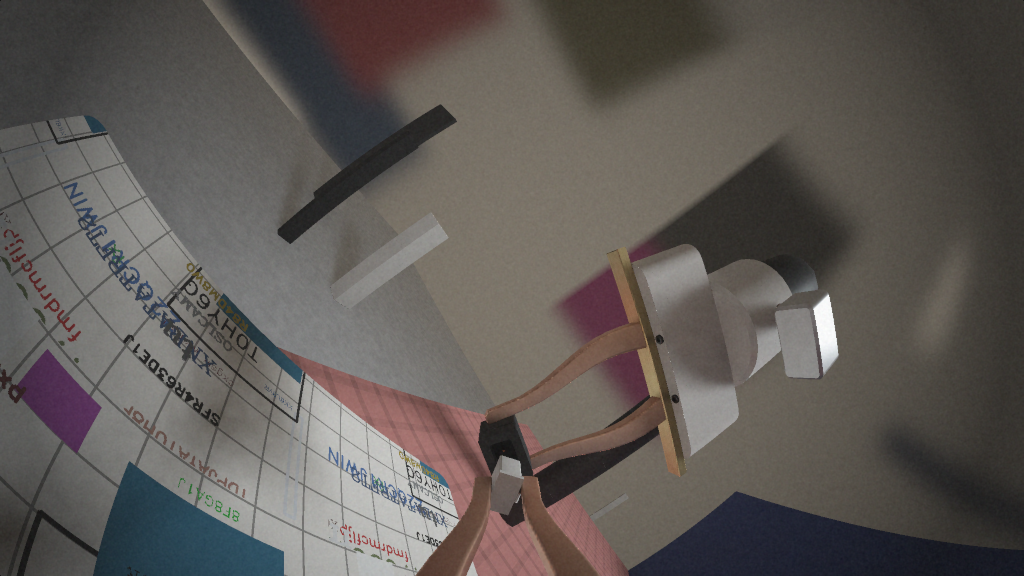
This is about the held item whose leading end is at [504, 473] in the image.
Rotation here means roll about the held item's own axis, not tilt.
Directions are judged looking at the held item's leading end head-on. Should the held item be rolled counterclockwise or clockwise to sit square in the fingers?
Clockwise
